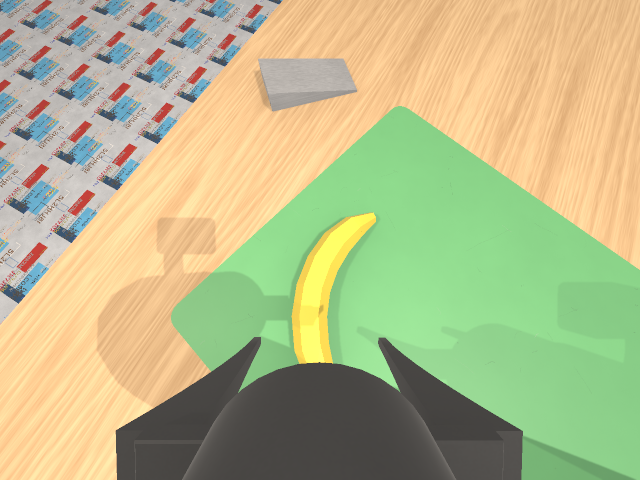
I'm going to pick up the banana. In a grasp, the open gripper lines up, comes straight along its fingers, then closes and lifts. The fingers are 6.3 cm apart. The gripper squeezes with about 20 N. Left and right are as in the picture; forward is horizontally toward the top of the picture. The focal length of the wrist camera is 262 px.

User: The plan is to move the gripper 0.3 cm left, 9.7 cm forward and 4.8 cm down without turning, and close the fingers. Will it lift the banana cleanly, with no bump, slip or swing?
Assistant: No.

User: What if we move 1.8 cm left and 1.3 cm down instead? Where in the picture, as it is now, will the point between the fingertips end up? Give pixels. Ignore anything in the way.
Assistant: (288, 339)

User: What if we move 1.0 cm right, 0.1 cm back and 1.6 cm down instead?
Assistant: (336, 340)

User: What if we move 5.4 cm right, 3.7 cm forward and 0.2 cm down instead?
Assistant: (412, 273)

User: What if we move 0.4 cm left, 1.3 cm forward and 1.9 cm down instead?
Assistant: (313, 315)
